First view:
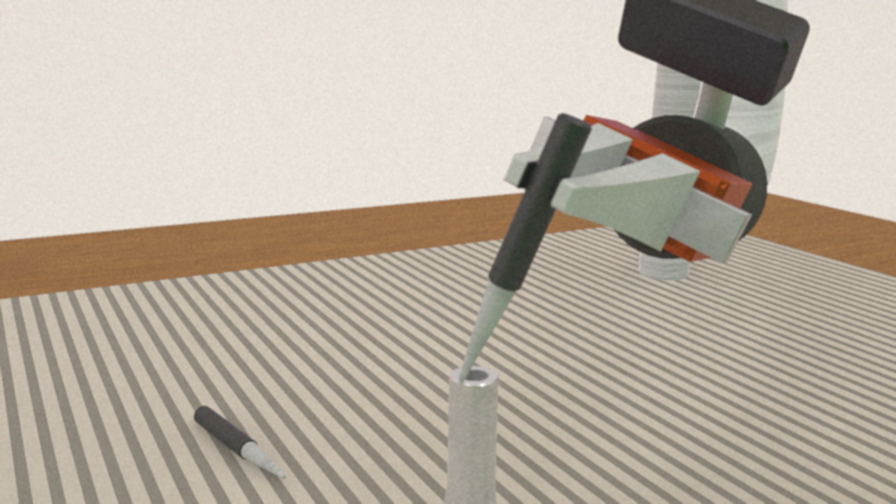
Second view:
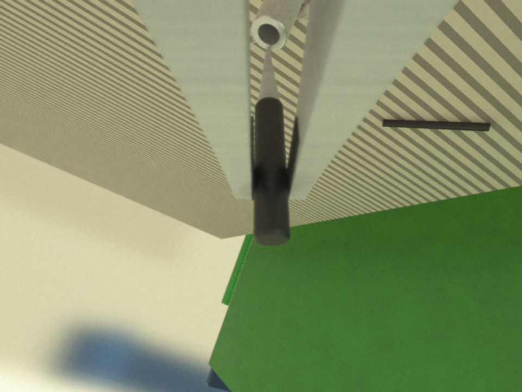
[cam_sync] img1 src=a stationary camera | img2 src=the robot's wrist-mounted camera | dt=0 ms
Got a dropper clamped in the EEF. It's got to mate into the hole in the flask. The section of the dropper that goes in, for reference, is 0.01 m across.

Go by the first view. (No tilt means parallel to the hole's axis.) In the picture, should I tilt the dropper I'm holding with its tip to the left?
No
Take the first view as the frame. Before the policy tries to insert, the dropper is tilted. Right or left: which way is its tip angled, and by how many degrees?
Left, 20.8 degrees
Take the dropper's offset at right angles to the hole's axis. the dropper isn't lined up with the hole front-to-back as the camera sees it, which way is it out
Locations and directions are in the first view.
forward, toward the camera
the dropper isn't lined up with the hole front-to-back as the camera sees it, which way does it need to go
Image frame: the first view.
back, away from the camera
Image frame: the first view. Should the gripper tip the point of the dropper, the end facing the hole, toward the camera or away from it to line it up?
Toward the camera
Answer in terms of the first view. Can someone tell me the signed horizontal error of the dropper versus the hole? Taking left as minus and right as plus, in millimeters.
-5 mm
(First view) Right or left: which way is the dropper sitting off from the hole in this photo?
left
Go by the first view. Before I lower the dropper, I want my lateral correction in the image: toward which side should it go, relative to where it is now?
The right.
